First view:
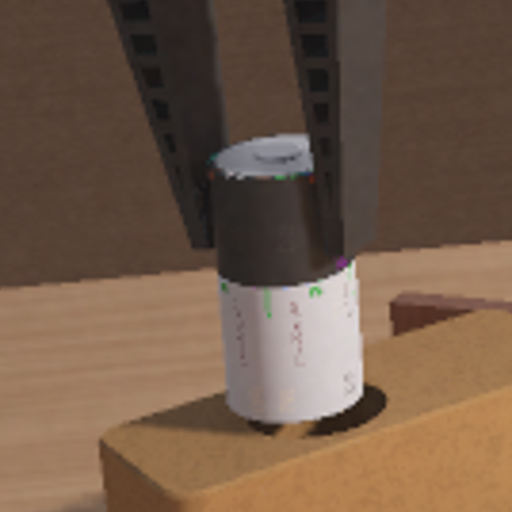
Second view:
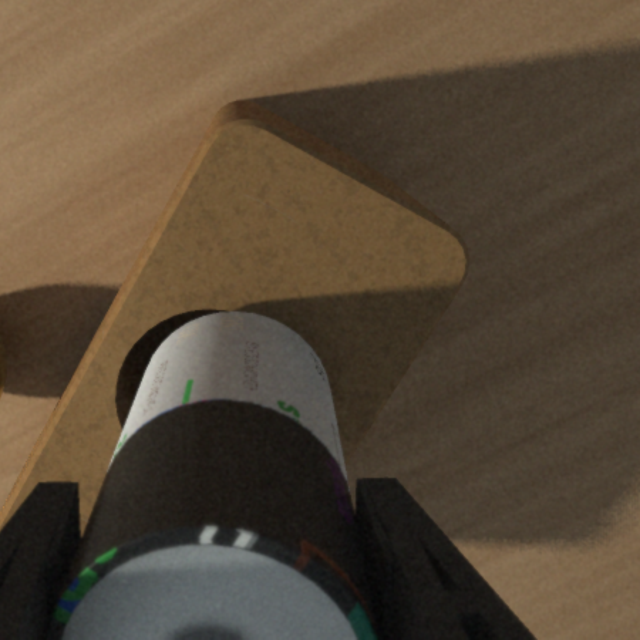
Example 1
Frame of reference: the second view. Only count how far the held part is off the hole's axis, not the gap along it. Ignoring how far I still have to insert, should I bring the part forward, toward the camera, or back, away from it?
I should bring it back.

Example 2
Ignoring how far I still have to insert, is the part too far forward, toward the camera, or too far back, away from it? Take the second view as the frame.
It's too far forward.

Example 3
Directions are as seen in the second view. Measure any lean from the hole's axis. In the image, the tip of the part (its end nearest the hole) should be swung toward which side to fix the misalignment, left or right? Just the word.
left

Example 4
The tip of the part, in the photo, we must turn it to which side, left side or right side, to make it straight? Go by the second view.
left

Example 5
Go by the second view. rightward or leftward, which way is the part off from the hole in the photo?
rightward

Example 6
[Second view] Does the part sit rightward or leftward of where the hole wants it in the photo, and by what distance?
Rightward, 4.5 mm
